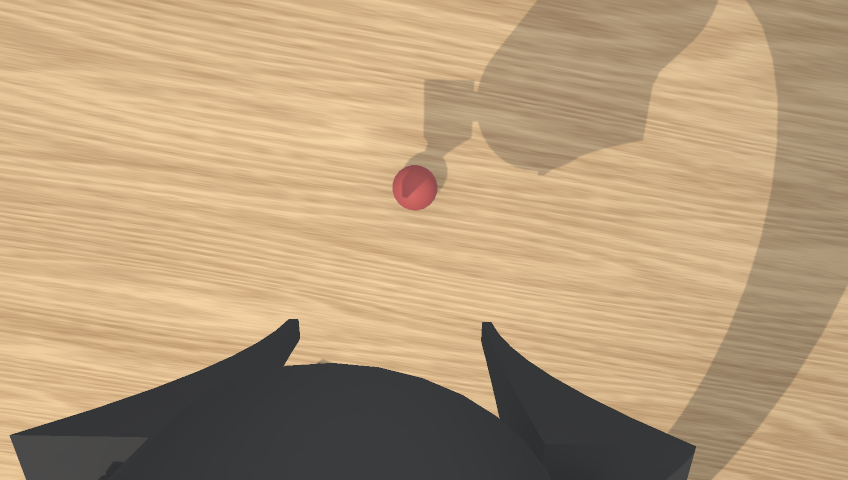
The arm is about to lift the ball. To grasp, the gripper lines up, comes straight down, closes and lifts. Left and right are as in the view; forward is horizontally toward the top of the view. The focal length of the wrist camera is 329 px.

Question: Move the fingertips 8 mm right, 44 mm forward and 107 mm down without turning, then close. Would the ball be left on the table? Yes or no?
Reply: No

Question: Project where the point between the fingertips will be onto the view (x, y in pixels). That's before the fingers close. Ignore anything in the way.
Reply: (417, 189)

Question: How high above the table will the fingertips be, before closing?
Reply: 13 mm

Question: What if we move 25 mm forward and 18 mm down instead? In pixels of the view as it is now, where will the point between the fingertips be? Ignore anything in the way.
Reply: (393, 256)

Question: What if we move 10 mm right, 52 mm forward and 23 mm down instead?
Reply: (415, 191)

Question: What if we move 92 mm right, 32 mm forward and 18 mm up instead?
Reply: (672, 268)

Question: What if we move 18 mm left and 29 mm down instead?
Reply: (359, 298)
